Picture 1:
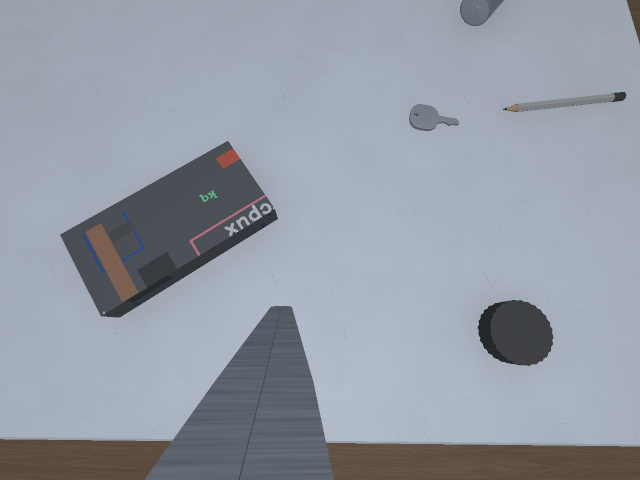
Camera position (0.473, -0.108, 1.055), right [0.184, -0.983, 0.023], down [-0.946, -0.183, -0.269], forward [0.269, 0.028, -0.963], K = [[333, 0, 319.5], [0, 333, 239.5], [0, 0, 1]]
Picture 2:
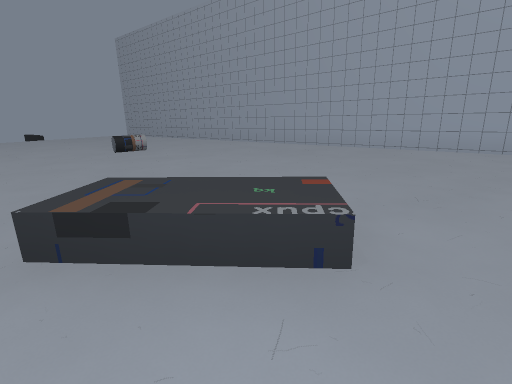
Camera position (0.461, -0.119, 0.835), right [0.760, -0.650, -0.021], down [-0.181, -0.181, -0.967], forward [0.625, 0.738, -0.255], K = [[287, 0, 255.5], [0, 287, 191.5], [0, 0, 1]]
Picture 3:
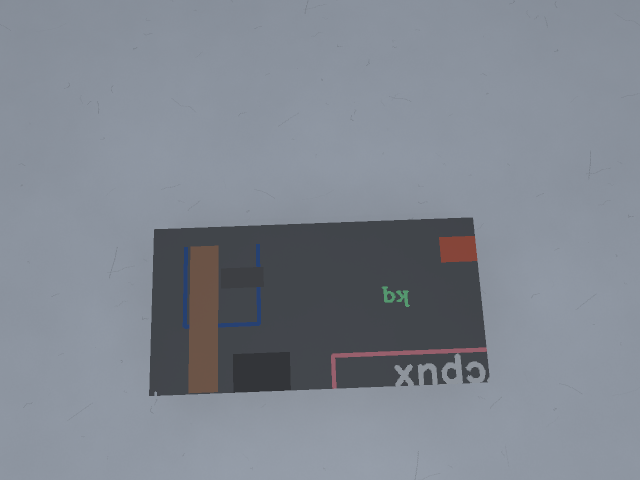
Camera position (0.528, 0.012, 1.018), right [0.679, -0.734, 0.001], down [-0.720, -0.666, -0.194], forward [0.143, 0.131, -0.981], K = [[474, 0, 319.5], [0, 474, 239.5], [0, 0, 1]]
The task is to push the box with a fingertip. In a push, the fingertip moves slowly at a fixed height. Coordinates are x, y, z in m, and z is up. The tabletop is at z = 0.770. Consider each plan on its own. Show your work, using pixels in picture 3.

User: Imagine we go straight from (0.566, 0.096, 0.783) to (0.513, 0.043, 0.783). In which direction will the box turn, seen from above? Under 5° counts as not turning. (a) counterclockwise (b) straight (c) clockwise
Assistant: Center of mass: (317, 305)
Path: (250, 167) to (252, 313)
Looking along the push, its line passes 0.032 m right of the center of mass.
Pushing on the right turns it counterclockwise.
Answer: a

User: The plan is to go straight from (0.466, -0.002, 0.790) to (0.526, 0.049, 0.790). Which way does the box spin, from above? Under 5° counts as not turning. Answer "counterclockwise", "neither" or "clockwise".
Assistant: Center of mass: (317, 305)
Path: (249, 458) to (259, 282)
Looking along the push, its line passes 0.028 m left of the center of mass.
Pushing on the left turns it clockwise.
Answer: clockwise

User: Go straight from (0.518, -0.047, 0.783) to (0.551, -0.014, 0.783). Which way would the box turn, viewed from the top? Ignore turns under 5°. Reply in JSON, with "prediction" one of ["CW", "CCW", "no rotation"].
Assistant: Center of mass: (317, 305)
Path: (397, 437) to (390, 335)
Looking along the push, its line passes 0.035 m right of the center of mass.
Pushing on the right turns it counterclockwise.
Answer: {"prediction": "CCW"}

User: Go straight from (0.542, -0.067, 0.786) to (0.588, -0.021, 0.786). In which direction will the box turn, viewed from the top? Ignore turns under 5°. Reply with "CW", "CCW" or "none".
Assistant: Center of mass: (317, 305)
Path: (464, 429) to (451, 288)
Looking along the push, its line passes 0.066 m right of the center of mass.
Pushing on the right turns it counterclockwise.
Answer: CCW

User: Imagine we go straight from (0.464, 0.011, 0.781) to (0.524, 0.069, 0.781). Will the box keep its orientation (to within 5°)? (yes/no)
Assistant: Center of mass: (317, 305)
Path: (228, 437) to (231, 261)
Looking along the push, its line passes 0.043 m left of the center of mass.
Pushing on the left turns it clockwise.
Answer: no

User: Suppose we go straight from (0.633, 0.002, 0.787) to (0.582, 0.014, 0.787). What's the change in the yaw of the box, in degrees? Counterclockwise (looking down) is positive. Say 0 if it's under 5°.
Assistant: Center of mass: (317, 305)
Path: (474, 193) to (390, 250)
Looking along the push, its line passes 0.002 m right of the center of mass.
The fingertip meets that side 58° from head-on, so it slides along it, and the force ends up left of the center of mass.
That turns it clockwise.
Answer: -14

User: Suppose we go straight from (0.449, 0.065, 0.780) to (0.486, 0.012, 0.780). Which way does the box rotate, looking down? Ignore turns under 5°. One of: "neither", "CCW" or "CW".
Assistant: Center of mass: (317, 305)
Path: (127, 381) to (258, 399)
Looking along the push, its line passes 0.048 m right of the center of mass.
Pushing on the right turns it counterclockwise.
Answer: CCW

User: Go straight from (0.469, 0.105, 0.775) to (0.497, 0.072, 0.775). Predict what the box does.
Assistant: Center of mass: (317, 305)
Path: (107, 293) to (191, 297)
Looking along the push, its line passes 0.001 m left of the center of mass.
That leaves almost no lever to turn it.
Answer: It slides along with almost no turn.
